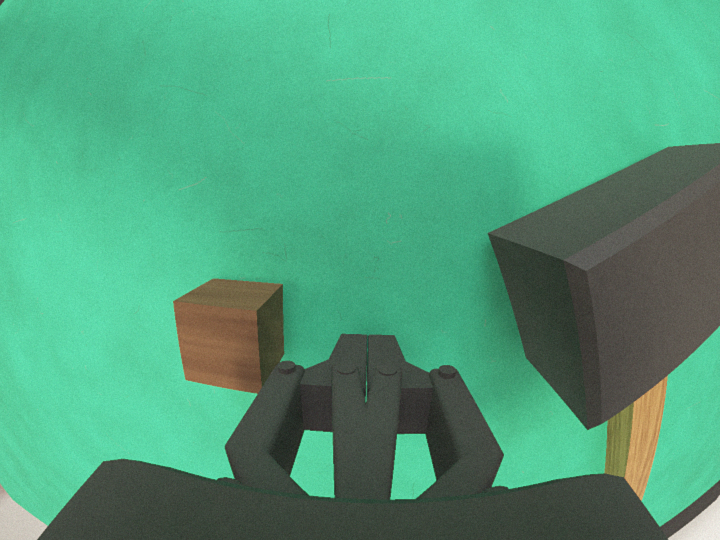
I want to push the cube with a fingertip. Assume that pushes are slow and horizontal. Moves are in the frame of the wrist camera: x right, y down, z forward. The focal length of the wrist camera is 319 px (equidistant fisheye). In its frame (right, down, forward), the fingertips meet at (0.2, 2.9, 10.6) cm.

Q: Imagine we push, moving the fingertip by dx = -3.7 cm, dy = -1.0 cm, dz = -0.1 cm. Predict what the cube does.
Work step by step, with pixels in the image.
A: The push goes from (367, 354) to (259, 325).
In the image, it goes mostly left.
The center of mass is at (233, 331). Projected to the push's height, it's at (243, 321).
The push's line passes through the center of mass.
Pushing left, through the center of mass, slides it with almost no turn.
Answer: It slides along with almost no turn.
